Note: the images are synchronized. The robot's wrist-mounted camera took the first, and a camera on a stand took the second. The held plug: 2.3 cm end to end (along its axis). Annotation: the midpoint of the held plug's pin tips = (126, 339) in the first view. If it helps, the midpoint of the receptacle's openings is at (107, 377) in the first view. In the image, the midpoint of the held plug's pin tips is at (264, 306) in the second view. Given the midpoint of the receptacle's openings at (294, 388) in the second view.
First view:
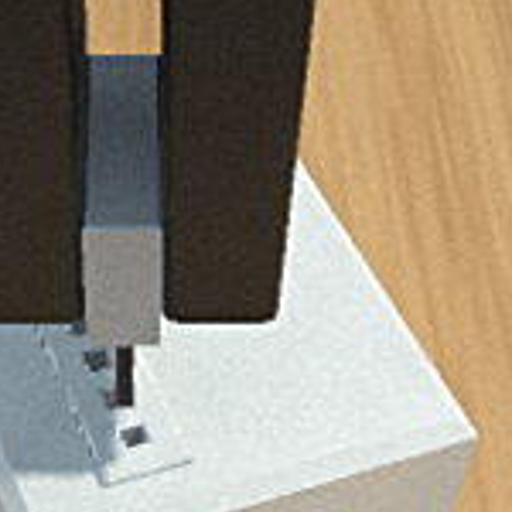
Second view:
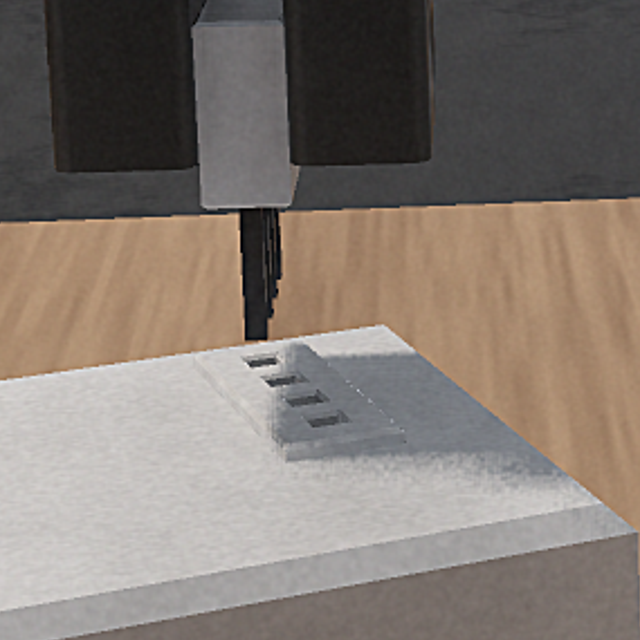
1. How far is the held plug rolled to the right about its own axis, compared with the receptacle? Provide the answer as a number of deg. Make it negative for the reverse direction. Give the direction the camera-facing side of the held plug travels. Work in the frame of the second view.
-20

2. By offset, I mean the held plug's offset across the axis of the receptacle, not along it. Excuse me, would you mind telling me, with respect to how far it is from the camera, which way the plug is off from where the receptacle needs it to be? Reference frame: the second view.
Too far from the camera

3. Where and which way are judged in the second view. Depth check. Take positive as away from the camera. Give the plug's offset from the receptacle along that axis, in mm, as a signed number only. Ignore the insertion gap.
+0.9

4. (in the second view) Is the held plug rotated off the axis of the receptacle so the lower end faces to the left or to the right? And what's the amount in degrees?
0°
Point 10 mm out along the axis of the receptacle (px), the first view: (105, 304)
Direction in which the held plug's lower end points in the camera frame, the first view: [0.00, 0.54, 0.84]
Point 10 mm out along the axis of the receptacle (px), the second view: (288, 257)
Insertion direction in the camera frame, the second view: [0.00, 0.97, 0.24]
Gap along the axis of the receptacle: 6.1 mm
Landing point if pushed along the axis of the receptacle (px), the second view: (268, 386)
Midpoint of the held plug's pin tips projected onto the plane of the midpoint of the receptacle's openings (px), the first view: (126, 383)

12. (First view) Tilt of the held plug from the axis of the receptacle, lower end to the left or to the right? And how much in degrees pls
0°

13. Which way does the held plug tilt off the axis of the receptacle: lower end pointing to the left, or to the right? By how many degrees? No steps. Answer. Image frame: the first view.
0°
